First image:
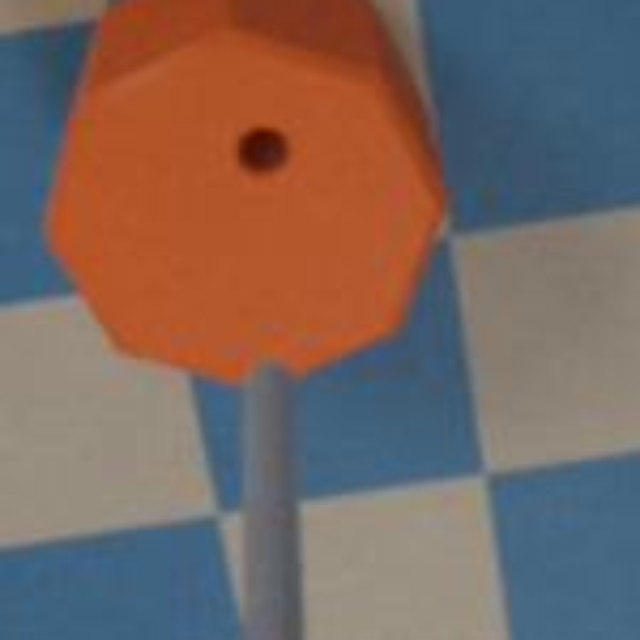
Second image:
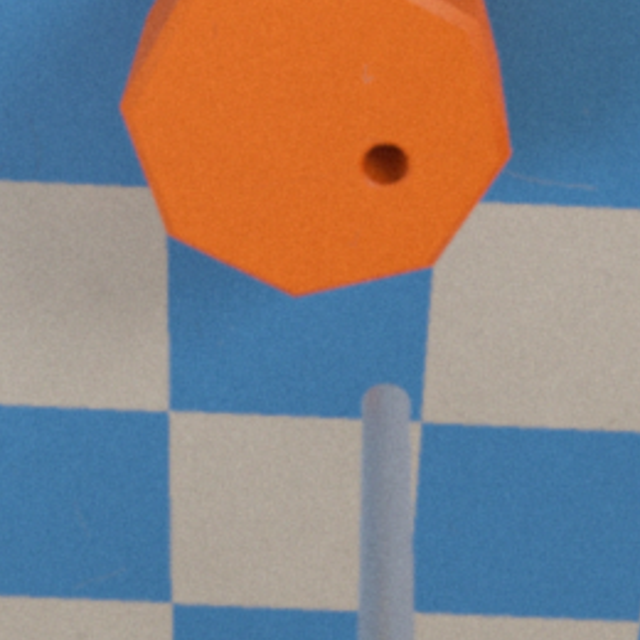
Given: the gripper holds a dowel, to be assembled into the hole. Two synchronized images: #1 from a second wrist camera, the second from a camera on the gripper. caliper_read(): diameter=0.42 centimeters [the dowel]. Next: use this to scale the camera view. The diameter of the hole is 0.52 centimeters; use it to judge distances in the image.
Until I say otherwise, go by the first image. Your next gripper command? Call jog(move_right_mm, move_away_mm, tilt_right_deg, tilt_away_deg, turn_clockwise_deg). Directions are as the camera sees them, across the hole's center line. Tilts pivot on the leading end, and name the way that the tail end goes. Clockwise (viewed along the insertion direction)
jog(0.0, 0.0, 0, 0, 0)
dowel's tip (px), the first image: x=268, y=383
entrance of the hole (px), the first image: x=264, y=152
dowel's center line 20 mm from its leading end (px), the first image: x=271, y=531
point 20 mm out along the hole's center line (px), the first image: x=265, y=241
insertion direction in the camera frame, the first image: [-0.03, -0.40, 0.92]
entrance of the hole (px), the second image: x=385, y=166
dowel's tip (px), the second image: x=385, y=403
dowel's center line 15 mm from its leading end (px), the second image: x=386, y=511
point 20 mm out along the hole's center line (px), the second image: x=385, y=257
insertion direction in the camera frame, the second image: [0.01, -0.51, 0.86]
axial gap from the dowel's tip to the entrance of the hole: 45.3 mm
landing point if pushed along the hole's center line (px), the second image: x=385, y=166
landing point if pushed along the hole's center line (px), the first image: x=264, y=152
